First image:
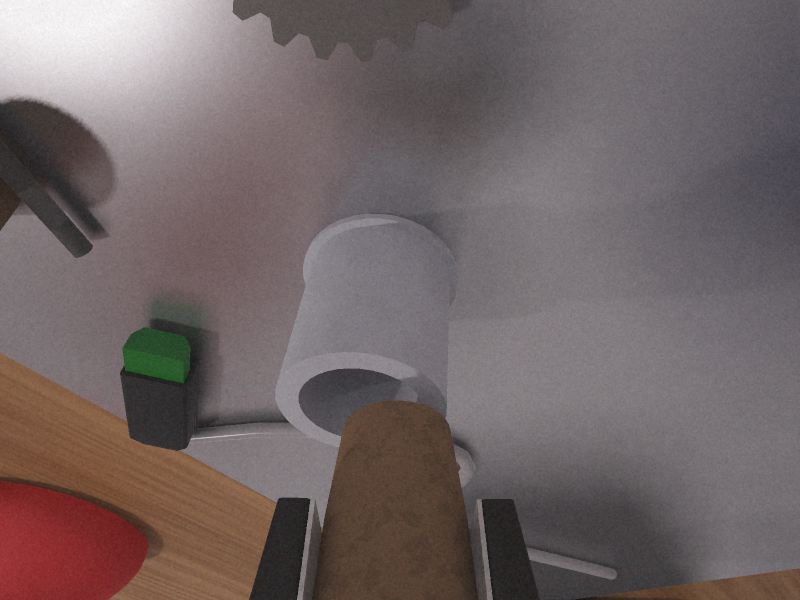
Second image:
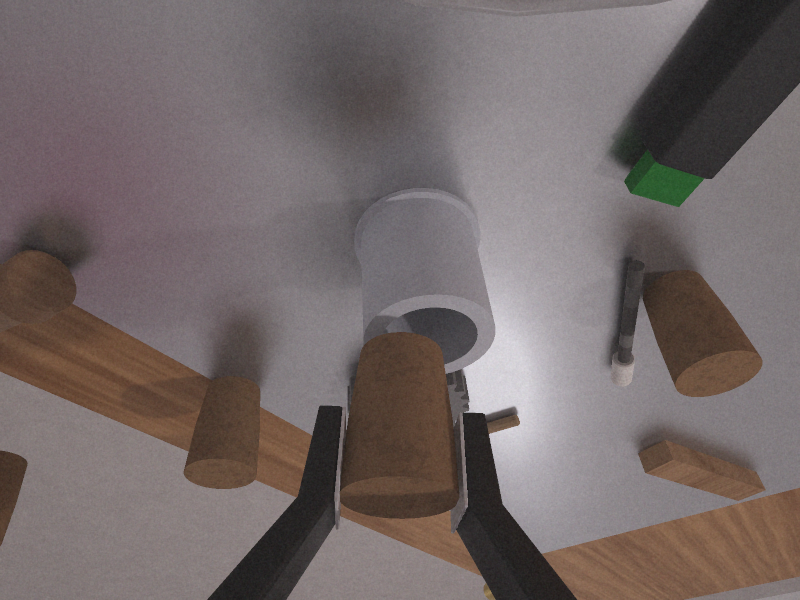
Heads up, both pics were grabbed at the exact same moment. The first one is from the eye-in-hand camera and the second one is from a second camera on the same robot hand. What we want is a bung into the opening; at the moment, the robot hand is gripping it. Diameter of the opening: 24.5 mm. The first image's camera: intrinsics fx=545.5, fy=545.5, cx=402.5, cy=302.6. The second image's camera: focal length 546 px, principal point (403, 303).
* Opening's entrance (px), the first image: (360, 407)
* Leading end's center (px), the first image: (396, 433)
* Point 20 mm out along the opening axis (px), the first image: (345, 506)
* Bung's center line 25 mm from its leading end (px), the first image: (395, 571)
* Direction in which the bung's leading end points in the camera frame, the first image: [0.00, -0.67, 0.74]
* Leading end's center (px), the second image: (401, 356)
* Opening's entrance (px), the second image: (429, 339)
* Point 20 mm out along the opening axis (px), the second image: (438, 408)
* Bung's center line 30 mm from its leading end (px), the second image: (399, 475)
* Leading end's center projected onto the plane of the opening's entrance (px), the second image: (400, 339)
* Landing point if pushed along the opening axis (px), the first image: (398, 410)

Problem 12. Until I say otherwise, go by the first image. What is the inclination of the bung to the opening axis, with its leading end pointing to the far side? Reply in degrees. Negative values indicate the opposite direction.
3.4

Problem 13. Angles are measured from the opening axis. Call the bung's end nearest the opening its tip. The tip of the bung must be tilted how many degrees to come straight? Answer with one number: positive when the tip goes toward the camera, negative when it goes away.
+3.4°

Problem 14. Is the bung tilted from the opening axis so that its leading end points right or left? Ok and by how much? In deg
Left, 4.1°
